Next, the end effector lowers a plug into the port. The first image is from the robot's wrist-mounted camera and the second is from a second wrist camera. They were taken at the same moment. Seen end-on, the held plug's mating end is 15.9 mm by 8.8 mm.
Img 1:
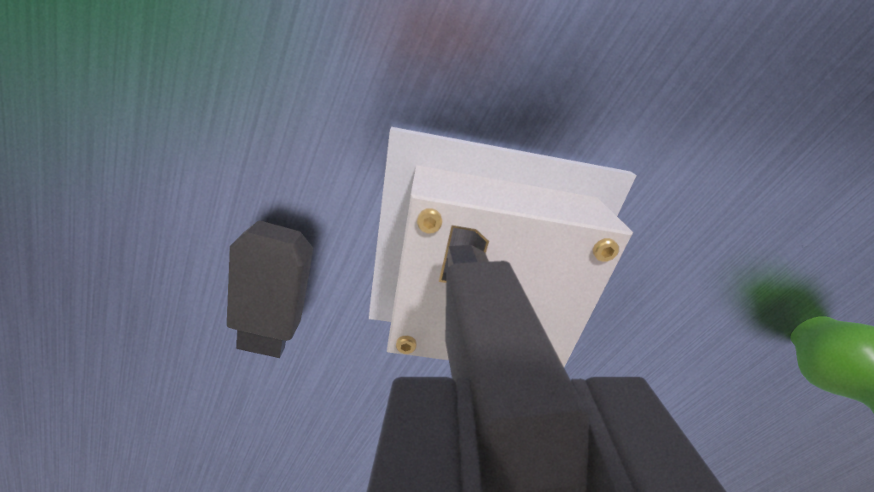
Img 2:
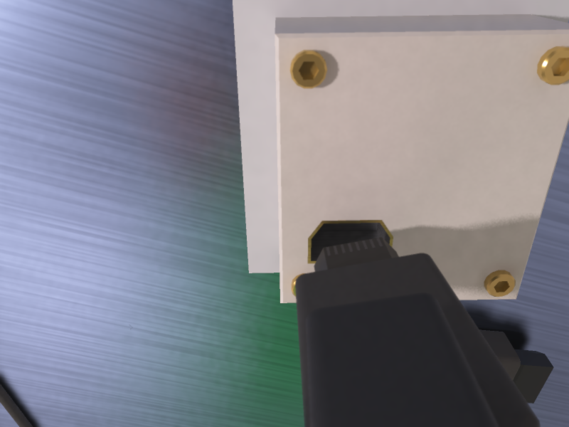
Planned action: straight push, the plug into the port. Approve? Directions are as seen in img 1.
Not yet. Swing the plug's tail end 6 deg to the left and 2 deg nearer to the camera, pivoting on its leading end. Roll it 10 deg clockwise, as seen from its tail end. Then guide it straight in.
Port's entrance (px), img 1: (464, 257)
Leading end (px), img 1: (465, 272)
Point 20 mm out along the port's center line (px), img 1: (470, 307)
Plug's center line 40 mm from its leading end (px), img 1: (514, 427)
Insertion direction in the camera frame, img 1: [0.00, -0.49, 0.87]
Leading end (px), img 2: (355, 262)
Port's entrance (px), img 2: (350, 242)
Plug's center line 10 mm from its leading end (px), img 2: (364, 289)
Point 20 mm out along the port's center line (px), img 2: (366, 306)
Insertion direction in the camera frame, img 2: [-0.01, -0.48, 0.87]
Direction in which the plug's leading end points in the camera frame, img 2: [-0.01, -0.38, 0.93]
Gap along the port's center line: 6.9 mm
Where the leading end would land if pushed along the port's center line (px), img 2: (350, 242)
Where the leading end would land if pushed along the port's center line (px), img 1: (463, 257)
